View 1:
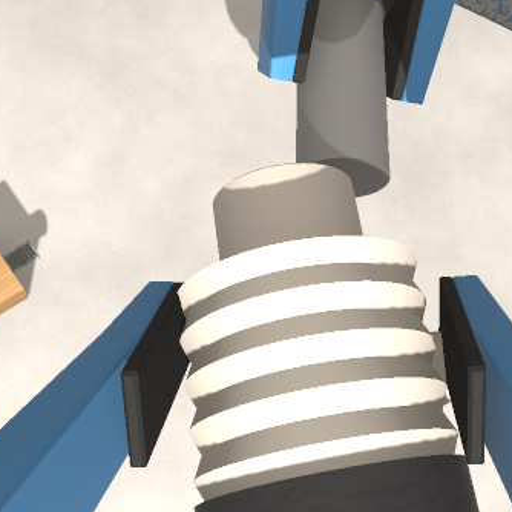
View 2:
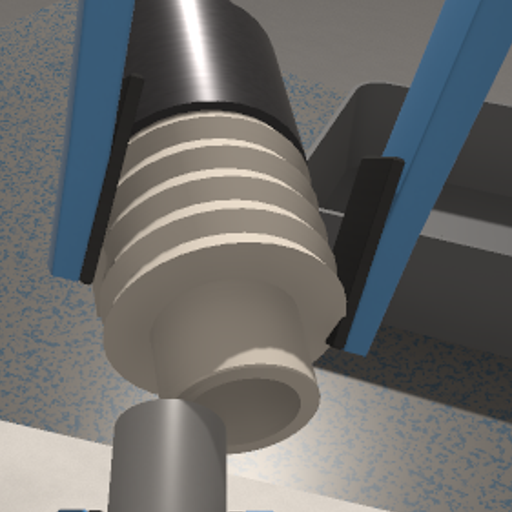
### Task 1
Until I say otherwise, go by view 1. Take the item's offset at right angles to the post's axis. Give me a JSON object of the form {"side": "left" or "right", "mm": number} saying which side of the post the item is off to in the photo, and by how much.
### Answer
{"side": "left", "mm": 10}

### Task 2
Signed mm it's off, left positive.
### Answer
10 mm

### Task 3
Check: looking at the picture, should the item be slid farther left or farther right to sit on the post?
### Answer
Farther right

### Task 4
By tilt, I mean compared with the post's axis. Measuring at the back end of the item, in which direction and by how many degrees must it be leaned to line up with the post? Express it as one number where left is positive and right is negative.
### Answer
+10°

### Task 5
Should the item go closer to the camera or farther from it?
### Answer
Farther
